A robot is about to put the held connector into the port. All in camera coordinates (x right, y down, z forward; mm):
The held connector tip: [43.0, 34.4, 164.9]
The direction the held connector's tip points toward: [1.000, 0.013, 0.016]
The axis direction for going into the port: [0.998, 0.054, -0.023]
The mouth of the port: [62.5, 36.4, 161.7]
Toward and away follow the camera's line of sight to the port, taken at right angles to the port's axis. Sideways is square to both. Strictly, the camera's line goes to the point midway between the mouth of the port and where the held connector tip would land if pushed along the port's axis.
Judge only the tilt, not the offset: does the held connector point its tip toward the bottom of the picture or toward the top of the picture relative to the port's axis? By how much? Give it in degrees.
Up, 3 degrees

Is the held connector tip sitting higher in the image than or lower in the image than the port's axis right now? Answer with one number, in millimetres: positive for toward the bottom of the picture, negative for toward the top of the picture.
-1.4

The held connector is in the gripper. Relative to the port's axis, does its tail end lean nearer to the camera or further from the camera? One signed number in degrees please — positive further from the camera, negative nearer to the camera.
-2

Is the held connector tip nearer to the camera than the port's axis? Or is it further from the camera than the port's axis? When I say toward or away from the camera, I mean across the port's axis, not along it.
Further
